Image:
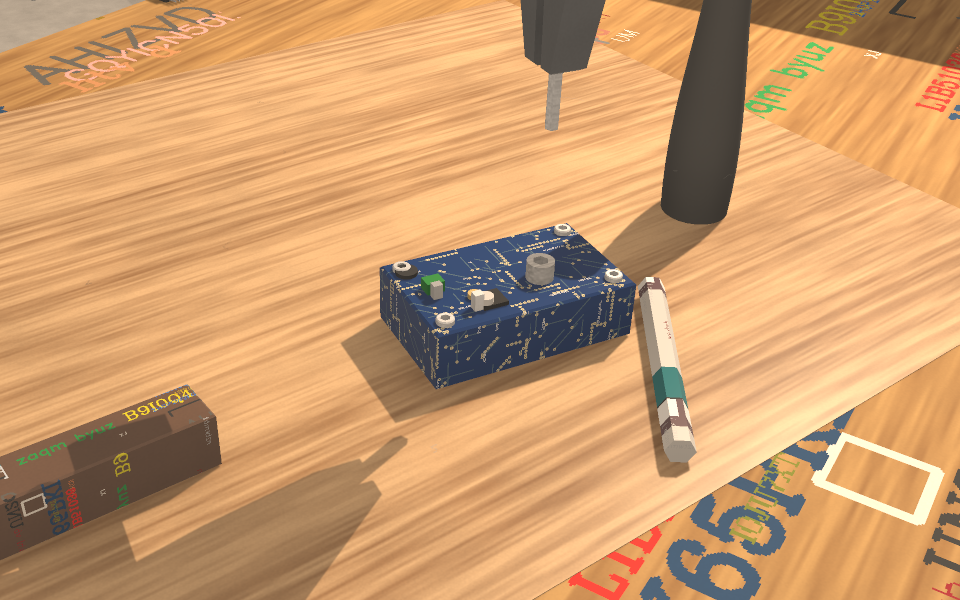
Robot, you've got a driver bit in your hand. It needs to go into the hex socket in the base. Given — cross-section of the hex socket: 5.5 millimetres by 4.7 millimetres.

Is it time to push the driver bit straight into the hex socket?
Yes. It's lined up and straight, so slide it straight in.
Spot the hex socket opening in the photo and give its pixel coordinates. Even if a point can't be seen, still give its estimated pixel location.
x=540, y=260
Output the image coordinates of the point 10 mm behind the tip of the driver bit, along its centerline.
x=553, y=97
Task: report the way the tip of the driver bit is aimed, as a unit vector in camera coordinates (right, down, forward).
[-0.04, 0.83, 0.55]
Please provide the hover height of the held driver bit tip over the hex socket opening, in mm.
47 mm
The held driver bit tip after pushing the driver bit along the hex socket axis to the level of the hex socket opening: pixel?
x=540, y=260
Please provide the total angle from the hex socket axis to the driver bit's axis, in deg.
0 degrees
